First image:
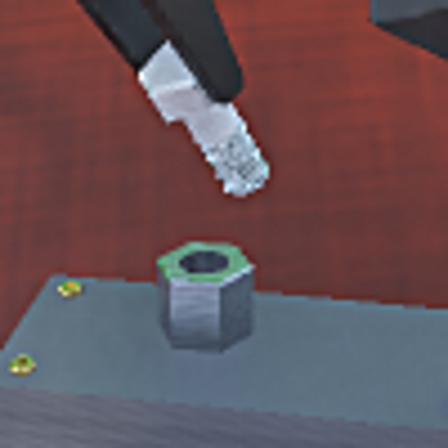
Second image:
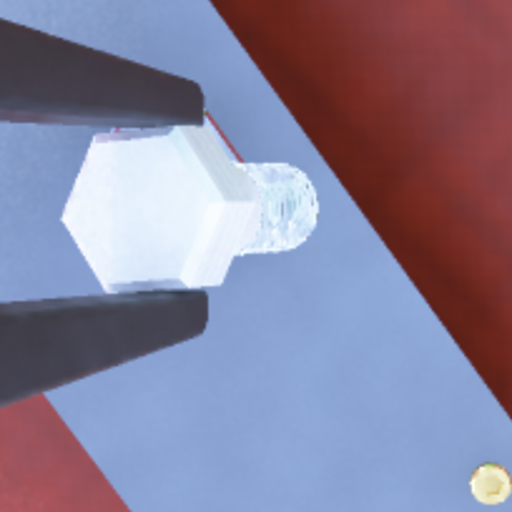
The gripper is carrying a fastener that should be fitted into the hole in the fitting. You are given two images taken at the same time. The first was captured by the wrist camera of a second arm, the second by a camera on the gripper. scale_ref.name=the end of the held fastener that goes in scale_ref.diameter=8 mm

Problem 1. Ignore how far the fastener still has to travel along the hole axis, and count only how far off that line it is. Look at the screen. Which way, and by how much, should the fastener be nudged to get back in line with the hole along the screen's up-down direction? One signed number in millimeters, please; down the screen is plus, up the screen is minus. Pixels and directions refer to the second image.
-1 mm

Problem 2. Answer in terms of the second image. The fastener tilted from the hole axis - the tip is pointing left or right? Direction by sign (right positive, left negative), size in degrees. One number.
29

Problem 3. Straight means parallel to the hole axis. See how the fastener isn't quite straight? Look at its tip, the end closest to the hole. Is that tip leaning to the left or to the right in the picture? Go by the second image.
Right

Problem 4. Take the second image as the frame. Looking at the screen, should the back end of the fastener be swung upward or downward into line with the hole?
downward

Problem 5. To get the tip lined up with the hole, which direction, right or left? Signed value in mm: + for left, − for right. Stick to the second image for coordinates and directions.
9

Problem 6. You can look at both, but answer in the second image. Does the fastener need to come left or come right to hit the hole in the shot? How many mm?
Left, 9 mm
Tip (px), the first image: (247, 178)
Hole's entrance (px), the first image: (204, 262)
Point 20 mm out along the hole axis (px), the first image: (201, 151)
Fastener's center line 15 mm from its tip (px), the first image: (209, 114)
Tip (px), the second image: (279, 207)
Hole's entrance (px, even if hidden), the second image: (171, 190)
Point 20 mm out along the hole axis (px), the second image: (178, 208)
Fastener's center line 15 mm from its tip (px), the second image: (204, 209)
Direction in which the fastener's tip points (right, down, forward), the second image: [0.45, -0.01, 0.89]
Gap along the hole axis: 13 mm
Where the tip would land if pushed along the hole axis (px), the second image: (267, 196)
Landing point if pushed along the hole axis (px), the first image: (248, 245)

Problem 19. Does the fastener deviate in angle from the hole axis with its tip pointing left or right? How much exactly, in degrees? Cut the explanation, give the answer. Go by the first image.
24° right
